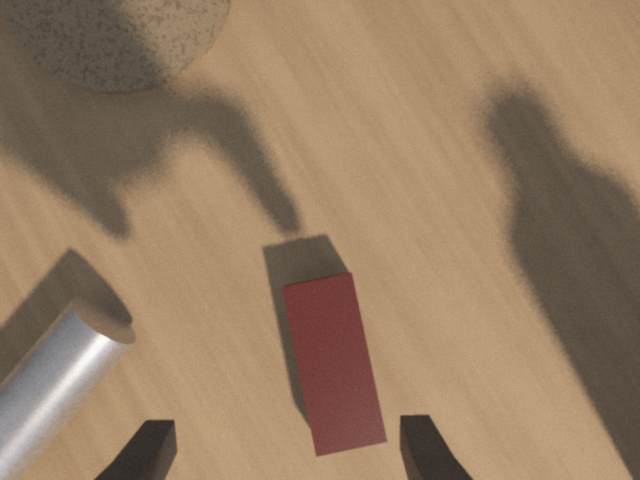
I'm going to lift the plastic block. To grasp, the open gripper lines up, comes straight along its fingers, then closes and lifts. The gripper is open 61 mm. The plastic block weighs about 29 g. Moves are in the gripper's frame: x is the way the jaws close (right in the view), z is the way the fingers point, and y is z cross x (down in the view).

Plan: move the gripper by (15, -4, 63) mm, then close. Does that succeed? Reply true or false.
true

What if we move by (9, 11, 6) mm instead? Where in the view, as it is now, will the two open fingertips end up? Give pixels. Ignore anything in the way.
(217, 456) and (427, 452)

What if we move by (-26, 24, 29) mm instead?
(131, 446) and (308, 442)

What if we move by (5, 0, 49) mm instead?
(228, 355) and (391, 352)

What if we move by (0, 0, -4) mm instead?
(171, 445) and (402, 441)

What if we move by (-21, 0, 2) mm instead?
(103, 432) and (322, 428)

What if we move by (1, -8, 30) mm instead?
(204, 359) and (388, 356)

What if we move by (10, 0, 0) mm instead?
(213, 435) and (436, 431)
